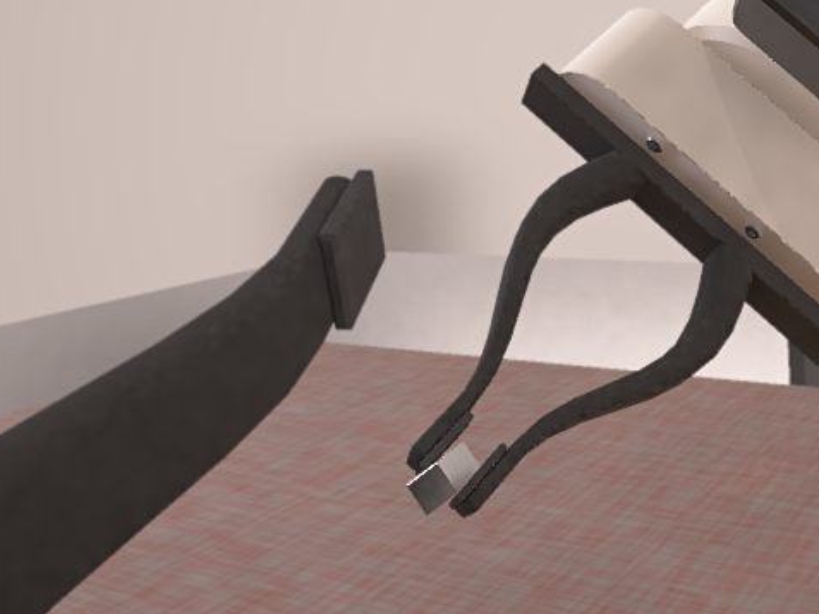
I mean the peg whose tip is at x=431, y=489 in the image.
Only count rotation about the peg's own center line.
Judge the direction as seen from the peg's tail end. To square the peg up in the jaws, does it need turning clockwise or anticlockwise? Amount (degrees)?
11.9° clockwise
